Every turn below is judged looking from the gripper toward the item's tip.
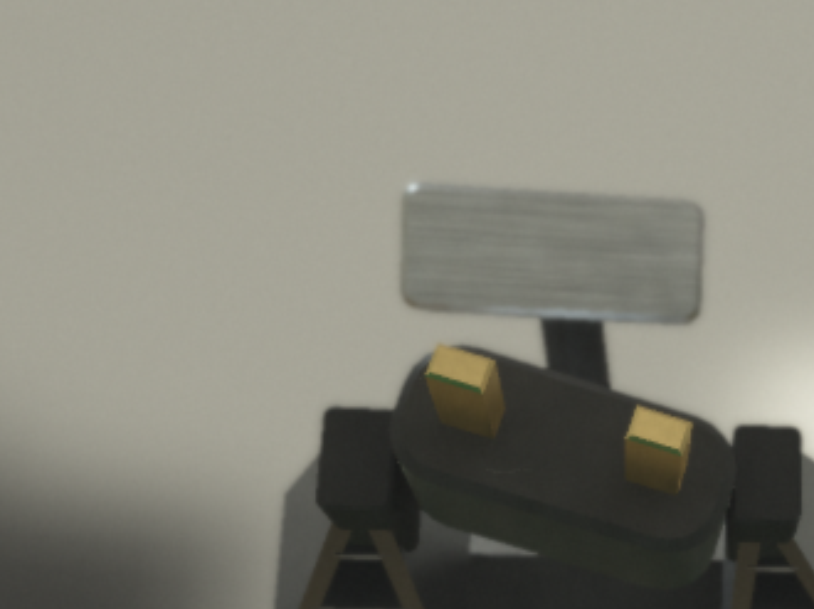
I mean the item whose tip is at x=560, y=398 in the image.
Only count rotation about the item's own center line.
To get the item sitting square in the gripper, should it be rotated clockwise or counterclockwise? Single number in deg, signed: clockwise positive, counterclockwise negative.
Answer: 15

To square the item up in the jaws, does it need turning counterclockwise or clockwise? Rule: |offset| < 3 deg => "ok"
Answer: Clockwise
